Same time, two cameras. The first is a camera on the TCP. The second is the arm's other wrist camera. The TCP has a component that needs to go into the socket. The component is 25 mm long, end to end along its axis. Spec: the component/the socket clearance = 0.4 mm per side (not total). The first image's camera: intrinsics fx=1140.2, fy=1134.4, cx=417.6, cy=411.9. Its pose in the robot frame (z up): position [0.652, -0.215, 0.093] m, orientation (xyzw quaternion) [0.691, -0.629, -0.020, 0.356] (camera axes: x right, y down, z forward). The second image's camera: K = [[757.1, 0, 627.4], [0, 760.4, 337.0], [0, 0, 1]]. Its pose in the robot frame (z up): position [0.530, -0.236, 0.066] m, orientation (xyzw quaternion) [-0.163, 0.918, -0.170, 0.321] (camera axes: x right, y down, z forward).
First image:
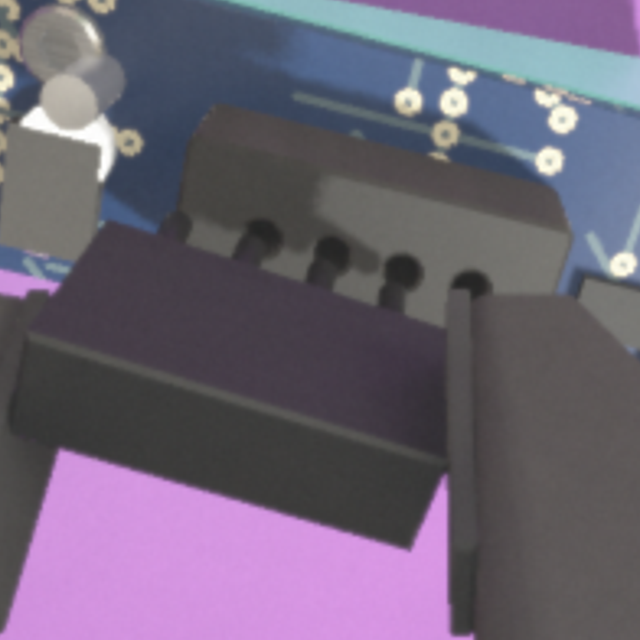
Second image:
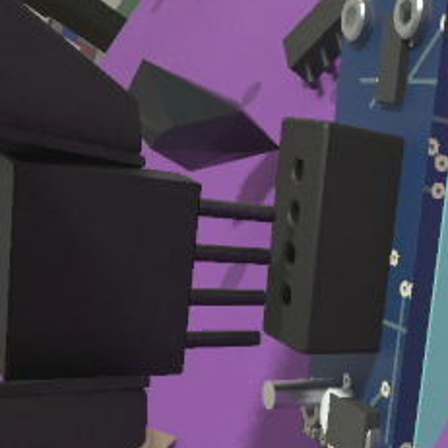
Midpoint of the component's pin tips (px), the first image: (286, 260)
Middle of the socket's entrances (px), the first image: (366, 265)
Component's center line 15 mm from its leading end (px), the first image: (255, 360)
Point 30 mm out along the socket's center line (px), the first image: (342, 485)
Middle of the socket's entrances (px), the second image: (291, 233)
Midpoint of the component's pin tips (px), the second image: (264, 277)
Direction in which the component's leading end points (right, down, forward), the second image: [0.64, -0.03, 0.76]
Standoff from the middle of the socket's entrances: 2.7 mm
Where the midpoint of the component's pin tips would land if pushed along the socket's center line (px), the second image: (287, 278)
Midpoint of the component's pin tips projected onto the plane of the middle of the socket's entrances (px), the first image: (290, 247)

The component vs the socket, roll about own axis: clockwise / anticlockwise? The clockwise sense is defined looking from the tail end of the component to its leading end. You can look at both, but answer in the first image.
Clockwise

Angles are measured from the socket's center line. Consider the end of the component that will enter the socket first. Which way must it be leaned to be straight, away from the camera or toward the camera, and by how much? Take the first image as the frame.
Away from the camera, 2°

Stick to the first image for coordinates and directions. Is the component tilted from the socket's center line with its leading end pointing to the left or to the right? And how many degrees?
1° right

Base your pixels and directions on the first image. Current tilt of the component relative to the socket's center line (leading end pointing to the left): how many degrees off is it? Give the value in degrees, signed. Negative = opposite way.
-1

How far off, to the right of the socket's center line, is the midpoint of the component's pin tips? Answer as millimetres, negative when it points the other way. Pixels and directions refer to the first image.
-5.5

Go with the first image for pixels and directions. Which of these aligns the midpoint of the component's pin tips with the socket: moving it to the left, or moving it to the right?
Right

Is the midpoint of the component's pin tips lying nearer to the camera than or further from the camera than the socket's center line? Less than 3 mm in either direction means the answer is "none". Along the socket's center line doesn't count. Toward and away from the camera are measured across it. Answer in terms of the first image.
none

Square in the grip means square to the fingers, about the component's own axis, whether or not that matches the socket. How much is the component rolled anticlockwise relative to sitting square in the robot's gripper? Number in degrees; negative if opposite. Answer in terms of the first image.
-19
